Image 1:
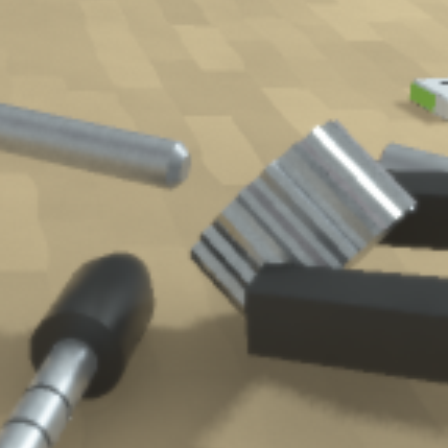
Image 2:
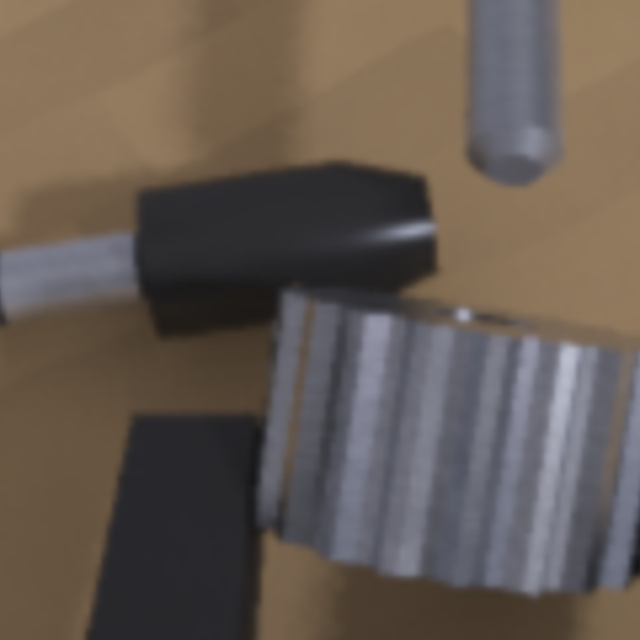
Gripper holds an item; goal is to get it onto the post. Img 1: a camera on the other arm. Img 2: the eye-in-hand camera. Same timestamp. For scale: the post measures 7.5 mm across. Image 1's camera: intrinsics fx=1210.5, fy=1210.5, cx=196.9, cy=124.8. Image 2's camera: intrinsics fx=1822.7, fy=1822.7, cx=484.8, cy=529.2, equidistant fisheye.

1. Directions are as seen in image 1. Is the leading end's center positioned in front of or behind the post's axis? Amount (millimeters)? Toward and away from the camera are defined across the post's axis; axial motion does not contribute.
in front, 2.4 mm
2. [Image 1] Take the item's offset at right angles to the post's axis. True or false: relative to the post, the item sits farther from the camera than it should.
False
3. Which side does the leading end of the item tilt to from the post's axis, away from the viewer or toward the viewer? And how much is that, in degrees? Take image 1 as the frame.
toward, 5°
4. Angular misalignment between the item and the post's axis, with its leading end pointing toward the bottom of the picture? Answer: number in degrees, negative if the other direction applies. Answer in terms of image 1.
-34
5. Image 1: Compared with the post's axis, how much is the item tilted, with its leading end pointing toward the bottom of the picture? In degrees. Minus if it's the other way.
-34
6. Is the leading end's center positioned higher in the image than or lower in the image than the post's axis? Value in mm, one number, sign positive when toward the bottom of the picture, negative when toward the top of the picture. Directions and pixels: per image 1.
0.5
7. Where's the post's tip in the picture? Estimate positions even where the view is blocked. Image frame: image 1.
(185, 168)
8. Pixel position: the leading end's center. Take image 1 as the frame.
(263, 189)
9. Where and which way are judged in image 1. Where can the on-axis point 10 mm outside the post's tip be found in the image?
(249, 182)
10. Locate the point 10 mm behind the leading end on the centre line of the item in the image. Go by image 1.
(311, 240)
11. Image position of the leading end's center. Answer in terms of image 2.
(482, 317)
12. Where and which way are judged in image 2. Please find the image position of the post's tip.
(515, 170)
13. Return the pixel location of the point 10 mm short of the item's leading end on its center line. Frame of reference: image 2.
(461, 455)
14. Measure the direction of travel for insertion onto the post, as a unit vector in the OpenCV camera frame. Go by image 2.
[0.00, -0.92, 0.39]
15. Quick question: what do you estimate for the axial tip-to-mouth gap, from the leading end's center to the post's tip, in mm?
12.9 mm
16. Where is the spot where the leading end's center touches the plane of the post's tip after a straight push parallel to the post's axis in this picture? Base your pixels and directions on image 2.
(482, 167)
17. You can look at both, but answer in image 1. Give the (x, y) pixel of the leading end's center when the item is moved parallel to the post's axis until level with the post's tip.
(180, 170)
